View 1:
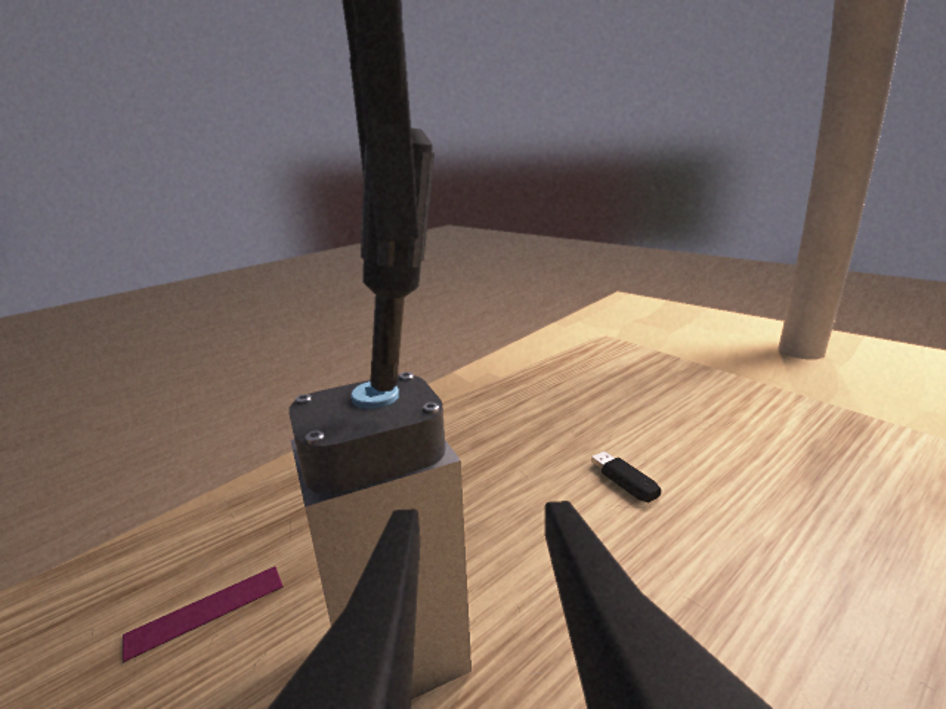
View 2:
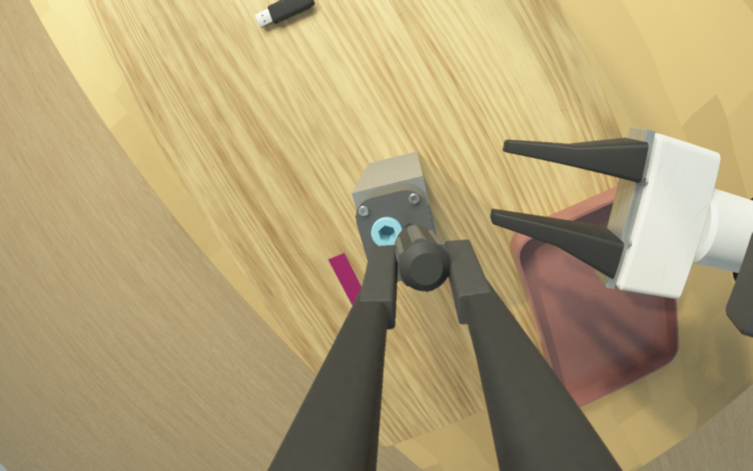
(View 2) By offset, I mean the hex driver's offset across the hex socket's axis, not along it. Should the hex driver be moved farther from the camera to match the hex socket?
Yes
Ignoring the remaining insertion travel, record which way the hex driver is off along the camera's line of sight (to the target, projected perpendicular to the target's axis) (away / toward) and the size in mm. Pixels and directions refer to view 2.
Toward, 4 mm
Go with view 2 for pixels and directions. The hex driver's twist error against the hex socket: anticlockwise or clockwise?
The twist error is clockwise.
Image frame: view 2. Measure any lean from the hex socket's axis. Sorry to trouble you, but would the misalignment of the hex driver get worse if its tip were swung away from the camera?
Yes
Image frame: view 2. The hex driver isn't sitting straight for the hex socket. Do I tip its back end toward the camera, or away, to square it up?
Away
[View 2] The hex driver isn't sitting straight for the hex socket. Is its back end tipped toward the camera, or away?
Toward
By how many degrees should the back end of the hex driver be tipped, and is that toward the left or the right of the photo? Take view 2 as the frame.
3°, toward the left.
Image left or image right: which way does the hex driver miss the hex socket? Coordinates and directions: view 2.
Image right
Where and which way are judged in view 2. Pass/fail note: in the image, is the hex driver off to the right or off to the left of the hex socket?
Off to the right
